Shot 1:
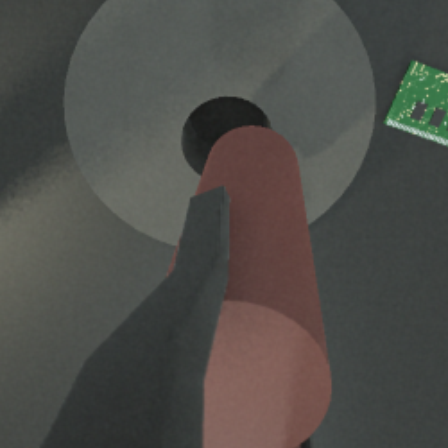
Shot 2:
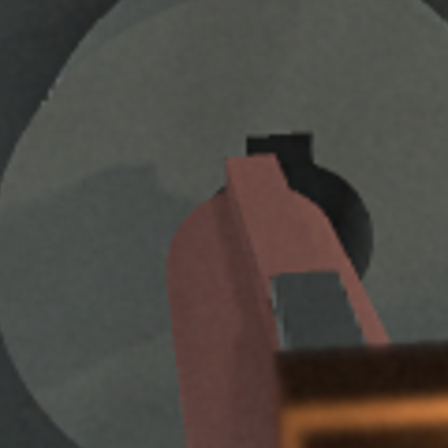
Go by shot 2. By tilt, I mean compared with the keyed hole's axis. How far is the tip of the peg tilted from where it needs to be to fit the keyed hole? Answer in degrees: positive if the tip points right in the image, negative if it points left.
-6°

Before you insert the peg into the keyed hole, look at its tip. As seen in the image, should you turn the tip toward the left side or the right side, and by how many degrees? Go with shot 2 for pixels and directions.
The right side, 6 degrees

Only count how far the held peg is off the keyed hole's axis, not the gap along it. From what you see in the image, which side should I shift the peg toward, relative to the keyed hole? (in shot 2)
The right

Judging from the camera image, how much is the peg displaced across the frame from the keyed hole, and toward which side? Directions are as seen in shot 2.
8 mm toward the left

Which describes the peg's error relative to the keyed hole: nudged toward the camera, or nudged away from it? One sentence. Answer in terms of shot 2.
It's nudged toward the camera.

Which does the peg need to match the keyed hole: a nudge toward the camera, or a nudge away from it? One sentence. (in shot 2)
It needs a nudge away from the camera.

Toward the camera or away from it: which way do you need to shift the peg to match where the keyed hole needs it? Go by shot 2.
Away

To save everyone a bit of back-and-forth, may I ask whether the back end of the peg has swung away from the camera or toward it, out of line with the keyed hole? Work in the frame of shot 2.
Away
